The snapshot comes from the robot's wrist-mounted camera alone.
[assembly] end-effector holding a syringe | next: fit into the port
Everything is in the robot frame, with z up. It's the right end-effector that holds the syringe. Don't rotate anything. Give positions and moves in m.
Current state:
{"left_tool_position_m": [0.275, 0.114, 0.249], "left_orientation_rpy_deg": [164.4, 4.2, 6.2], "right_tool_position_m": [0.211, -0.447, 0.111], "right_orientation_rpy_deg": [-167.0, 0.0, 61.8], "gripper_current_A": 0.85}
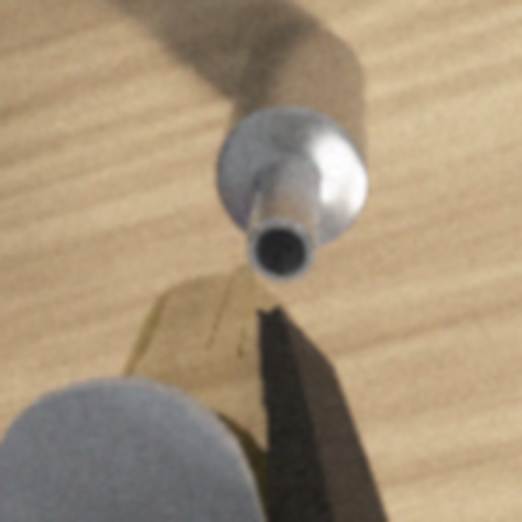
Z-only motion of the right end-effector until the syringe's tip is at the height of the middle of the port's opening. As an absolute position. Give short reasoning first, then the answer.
Now at [0.211, -0.447, 0.111]
Move by [0.000, 0.000, -0.008]
x: 0.211 + 0.000 = 0.211
y: -0.447 + 0.000 = -0.447
z: 0.111 - 0.008 = 0.103
Answer: [0.211, -0.447, 0.103]
